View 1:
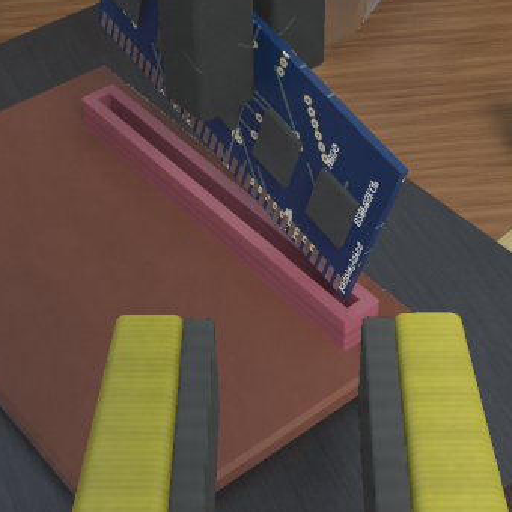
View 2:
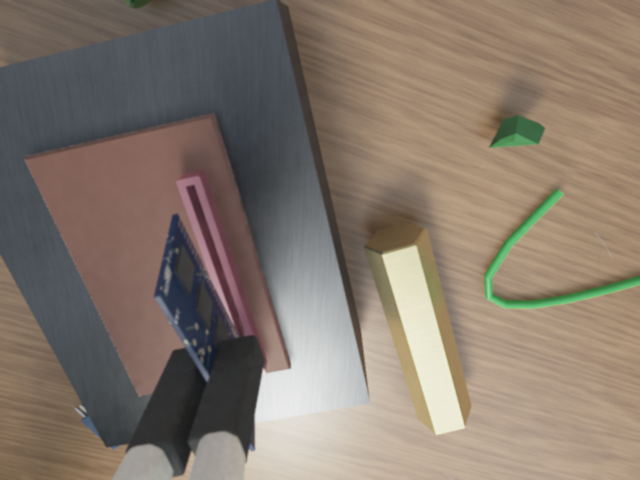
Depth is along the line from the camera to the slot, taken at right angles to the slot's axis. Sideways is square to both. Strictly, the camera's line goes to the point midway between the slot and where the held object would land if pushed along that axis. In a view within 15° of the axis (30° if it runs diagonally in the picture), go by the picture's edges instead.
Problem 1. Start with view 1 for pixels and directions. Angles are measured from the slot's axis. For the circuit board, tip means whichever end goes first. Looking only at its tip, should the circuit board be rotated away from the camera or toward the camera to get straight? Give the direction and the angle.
Toward the camera, 10°
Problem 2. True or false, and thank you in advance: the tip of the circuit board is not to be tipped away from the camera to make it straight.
True
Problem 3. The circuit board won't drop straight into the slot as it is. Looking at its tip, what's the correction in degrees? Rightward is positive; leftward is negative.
+12°
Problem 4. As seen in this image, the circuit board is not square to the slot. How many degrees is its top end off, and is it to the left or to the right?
12 degrees, to the right
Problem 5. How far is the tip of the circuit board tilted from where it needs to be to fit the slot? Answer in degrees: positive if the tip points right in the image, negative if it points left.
-12°
